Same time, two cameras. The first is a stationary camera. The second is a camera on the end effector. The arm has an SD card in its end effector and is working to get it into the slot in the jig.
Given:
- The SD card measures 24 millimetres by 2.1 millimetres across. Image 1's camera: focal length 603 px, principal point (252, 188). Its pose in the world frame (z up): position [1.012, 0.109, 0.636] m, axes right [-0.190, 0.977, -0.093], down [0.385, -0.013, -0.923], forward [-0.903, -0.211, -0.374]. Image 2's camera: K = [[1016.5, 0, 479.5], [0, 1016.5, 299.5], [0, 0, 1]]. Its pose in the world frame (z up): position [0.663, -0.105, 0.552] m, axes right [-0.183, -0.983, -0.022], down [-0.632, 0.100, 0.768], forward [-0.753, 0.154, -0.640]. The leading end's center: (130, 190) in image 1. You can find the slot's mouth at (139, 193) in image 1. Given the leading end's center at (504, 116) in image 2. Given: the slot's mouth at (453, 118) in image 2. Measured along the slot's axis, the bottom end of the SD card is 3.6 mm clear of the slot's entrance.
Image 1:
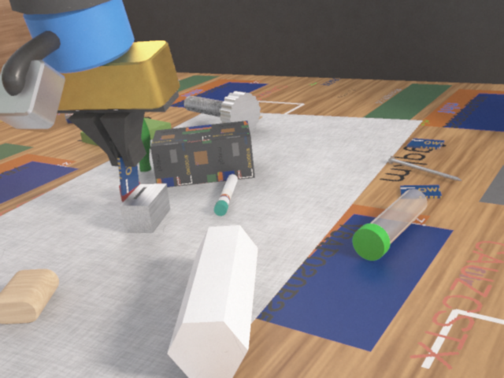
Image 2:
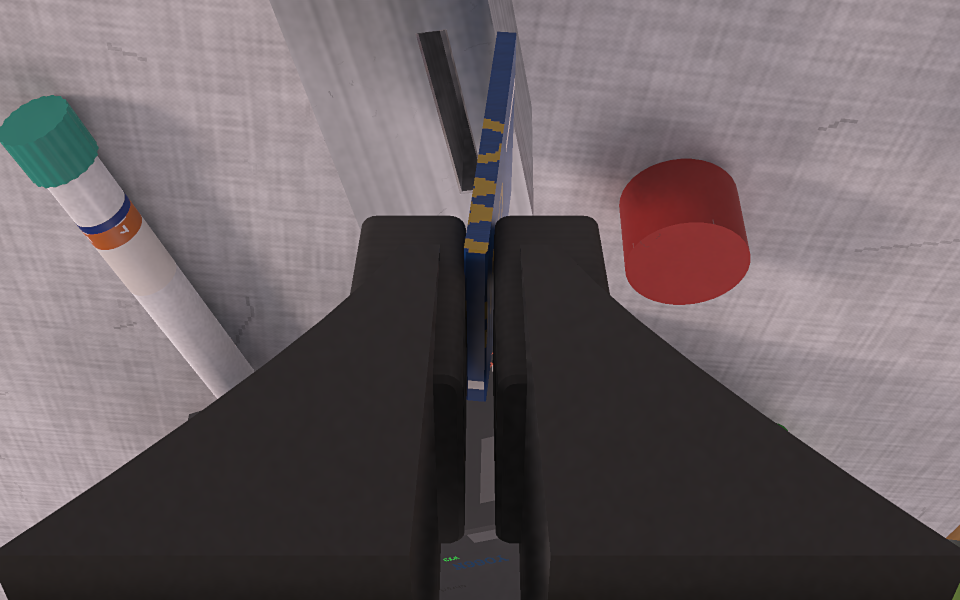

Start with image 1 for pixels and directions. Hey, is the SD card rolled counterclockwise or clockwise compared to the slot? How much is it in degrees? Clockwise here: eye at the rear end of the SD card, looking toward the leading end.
11 degrees clockwise
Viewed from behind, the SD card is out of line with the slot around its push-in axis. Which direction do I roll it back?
Counterclockwise
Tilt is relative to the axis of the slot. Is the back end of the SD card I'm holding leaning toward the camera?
Yes.
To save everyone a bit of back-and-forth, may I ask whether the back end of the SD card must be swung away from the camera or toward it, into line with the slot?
Away
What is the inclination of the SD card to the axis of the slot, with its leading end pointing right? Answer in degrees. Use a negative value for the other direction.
-4
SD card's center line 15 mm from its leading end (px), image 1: (128, 173)
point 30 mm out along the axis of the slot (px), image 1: (133, 158)
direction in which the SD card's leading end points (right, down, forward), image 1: [0.01, 0.92, 0.39]
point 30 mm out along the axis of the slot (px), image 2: (442, 308)
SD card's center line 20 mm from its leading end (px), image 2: (488, 242)
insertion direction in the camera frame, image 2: [0.02, -0.77, 0.64]
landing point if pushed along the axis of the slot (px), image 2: (505, 97)
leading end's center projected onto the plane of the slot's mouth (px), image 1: (131, 194)
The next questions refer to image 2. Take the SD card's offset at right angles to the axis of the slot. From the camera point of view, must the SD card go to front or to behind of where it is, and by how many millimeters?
To behind, 4 mm
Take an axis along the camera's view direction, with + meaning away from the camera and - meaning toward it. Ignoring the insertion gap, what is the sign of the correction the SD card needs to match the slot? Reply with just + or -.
+
